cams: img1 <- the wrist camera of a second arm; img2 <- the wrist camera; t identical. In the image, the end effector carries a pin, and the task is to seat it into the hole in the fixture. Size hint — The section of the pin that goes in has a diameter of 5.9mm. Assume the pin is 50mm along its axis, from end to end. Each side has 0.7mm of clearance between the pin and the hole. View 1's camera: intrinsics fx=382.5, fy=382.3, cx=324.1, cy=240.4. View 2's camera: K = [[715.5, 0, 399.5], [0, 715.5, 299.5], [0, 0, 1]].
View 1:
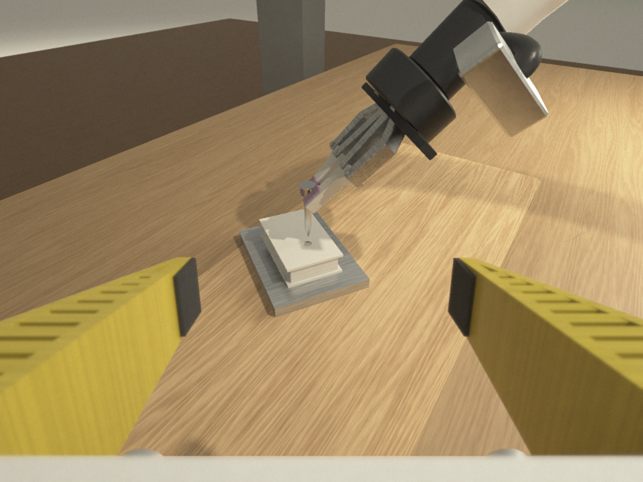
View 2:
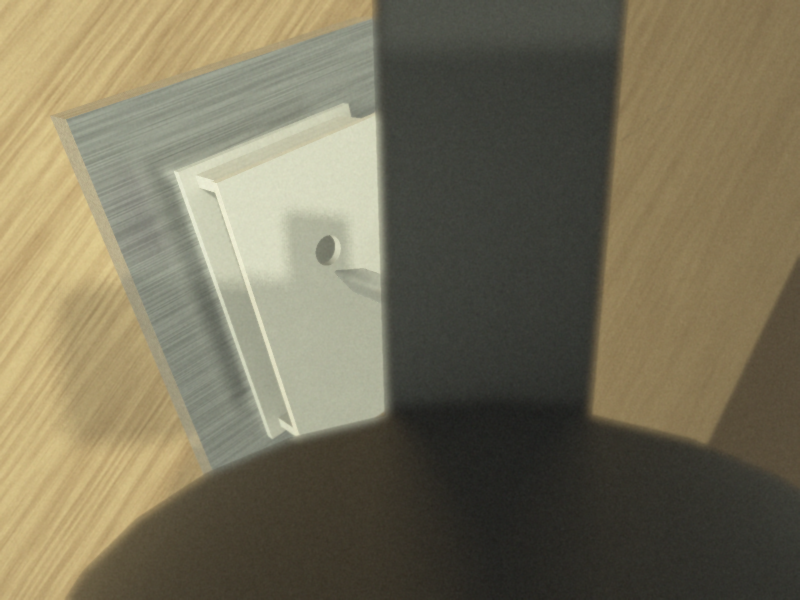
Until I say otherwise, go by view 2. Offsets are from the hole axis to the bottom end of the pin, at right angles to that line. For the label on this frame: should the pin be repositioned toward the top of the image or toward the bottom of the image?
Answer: Top
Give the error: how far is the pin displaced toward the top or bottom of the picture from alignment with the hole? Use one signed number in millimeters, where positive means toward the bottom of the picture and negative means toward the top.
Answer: +4 mm
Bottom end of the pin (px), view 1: (308, 236)
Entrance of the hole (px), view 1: (307, 243)
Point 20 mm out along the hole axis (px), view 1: (307, 224)
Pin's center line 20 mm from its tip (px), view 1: (307, 216)
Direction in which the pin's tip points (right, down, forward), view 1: [-0.01, 0.79, 0.61]
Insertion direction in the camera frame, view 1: [-0.01, 0.79, 0.61]
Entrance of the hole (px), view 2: (328, 250)
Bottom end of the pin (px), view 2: (336, 272)
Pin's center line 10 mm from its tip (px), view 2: (363, 282)
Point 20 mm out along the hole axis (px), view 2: (384, 269)
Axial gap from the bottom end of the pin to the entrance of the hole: 5 mm
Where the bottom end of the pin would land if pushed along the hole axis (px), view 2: (324, 267)
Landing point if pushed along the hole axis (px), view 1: (308, 240)
